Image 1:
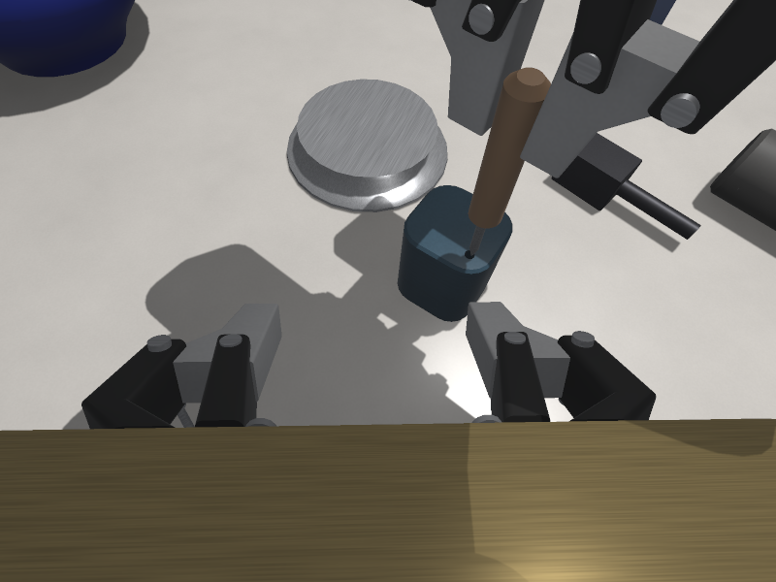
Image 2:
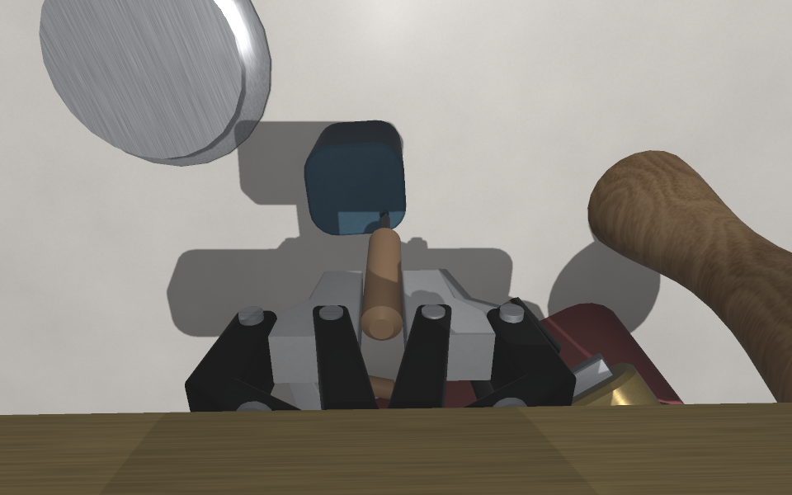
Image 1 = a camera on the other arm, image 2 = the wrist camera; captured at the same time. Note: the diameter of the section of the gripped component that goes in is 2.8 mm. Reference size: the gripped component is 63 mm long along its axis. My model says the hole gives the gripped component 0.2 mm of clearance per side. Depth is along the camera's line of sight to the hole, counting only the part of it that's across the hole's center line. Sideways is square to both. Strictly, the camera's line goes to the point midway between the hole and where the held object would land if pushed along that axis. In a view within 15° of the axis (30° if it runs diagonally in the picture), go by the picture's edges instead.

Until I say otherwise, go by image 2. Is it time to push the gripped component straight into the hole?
Not yet. Move the gripped component 1 mm left. Then slide it straight in.
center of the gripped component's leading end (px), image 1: (471, 255)
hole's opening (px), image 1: (469, 254)
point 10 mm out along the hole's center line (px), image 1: (476, 236)
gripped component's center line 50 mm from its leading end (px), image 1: (513, 129)
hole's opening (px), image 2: (383, 214)
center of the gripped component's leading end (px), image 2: (386, 213)
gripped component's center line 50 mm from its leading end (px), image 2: (382, 297)
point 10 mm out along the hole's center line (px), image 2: (383, 225)
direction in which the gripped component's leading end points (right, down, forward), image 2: [-0.01, -0.47, 0.88]
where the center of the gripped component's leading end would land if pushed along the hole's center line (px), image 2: (386, 213)
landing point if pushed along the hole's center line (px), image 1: (471, 255)

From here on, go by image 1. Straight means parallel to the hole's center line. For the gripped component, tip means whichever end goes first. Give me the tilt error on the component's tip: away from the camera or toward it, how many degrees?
Away from the camera, 2°

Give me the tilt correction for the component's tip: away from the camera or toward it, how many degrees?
Toward the camera, 2°
